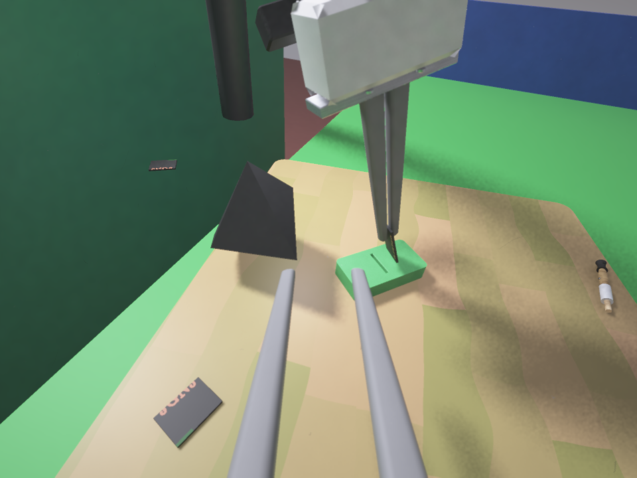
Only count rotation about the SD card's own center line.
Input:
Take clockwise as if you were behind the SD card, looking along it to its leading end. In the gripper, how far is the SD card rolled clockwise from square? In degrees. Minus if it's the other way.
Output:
15
